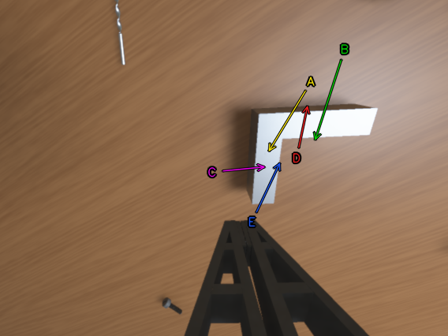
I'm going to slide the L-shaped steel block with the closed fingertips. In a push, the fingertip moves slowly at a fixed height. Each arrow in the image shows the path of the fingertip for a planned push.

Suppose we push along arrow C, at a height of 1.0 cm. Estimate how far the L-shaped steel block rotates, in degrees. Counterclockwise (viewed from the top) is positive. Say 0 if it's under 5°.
16
